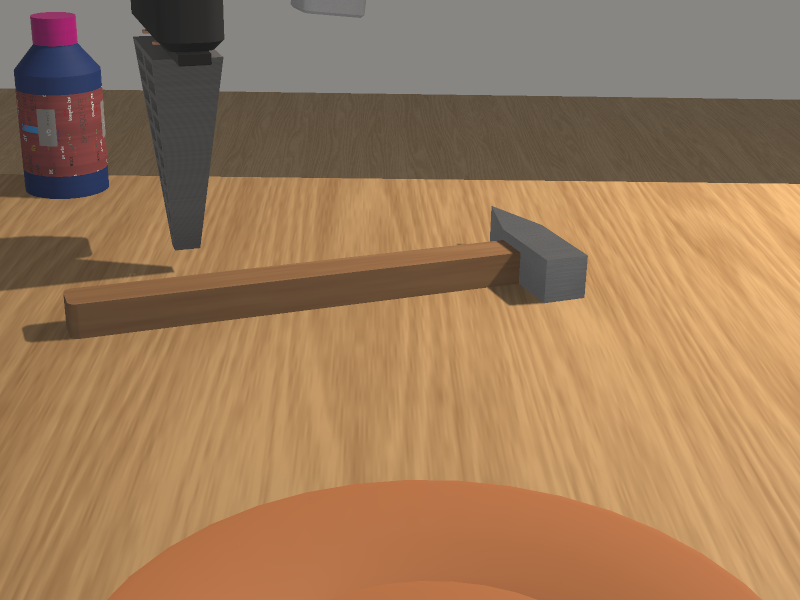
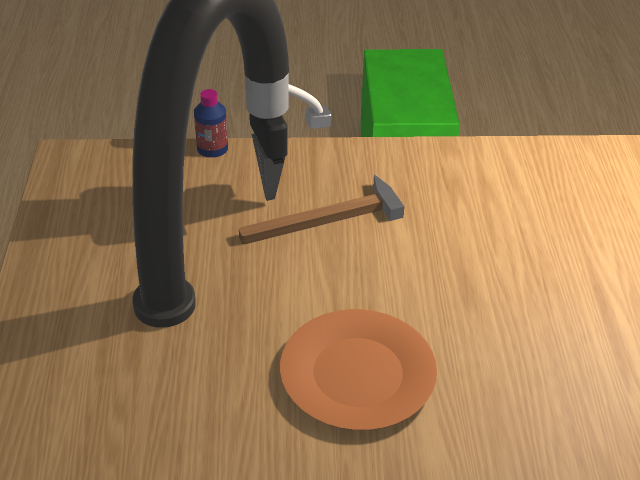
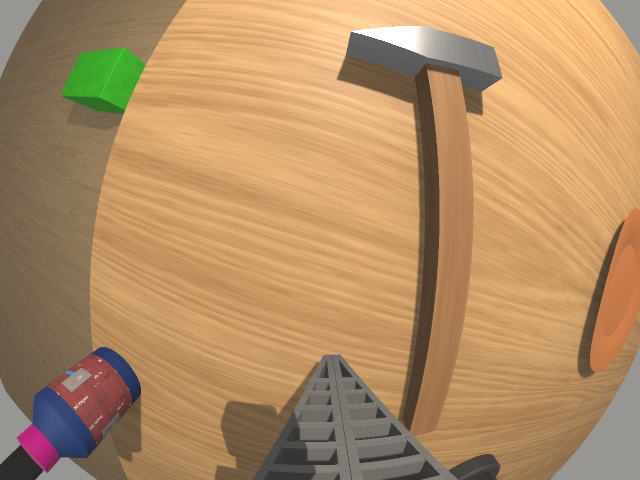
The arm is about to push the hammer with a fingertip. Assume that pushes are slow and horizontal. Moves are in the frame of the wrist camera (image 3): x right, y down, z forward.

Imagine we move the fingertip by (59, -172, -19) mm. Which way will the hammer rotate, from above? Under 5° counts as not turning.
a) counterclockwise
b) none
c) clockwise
b

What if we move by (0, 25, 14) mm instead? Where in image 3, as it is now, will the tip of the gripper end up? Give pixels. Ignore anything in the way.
(330, 386)
